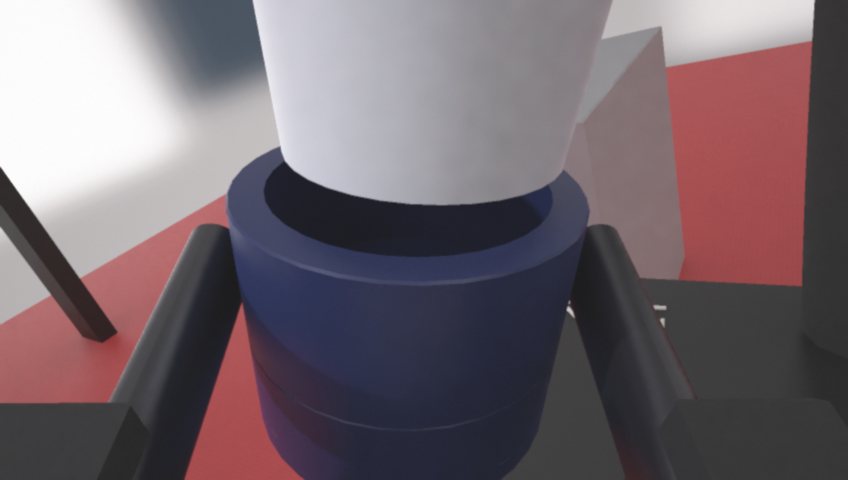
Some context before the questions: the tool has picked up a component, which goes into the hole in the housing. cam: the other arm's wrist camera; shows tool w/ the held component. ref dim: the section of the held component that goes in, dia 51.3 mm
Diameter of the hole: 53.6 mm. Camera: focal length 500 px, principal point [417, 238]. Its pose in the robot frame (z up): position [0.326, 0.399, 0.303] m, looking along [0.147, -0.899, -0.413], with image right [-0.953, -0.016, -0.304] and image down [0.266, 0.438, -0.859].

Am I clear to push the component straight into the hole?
Not yet. Shift the component 2.4 mm left and 1.7 mm toward the camera. Then push it straight in.
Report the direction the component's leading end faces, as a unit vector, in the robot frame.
[0.35, -0.06, -0.94]
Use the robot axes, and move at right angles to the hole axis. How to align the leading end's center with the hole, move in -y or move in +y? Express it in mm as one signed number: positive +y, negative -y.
1.7
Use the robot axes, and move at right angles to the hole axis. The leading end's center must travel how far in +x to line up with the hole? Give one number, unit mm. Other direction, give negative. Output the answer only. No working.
2.2
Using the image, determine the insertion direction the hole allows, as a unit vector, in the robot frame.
[0.34, -0.08, -0.94]
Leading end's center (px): [423, 145]
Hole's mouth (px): [409, 181]
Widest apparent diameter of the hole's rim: 289 px
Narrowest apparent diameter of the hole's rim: 122 px
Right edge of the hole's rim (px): [549, 186]
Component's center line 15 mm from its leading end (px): [427, 61]
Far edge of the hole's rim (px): [412, 135]
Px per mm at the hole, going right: 5.2
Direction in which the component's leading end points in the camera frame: [-0.04, 0.87, 0.49]
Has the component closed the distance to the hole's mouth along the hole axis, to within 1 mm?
No
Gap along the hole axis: 6.7 mm
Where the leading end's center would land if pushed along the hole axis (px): [422, 178]
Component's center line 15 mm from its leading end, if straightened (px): [427, 61]
